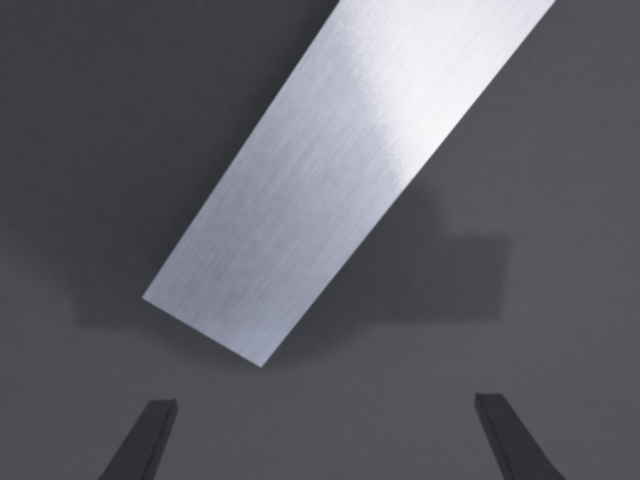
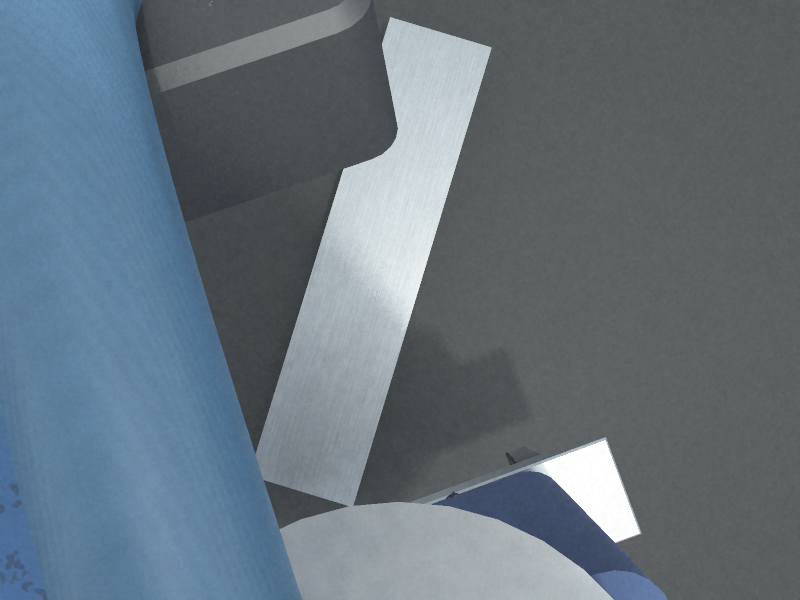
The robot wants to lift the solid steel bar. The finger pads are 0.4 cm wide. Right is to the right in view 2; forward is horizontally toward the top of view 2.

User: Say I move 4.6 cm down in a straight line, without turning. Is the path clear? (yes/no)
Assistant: no
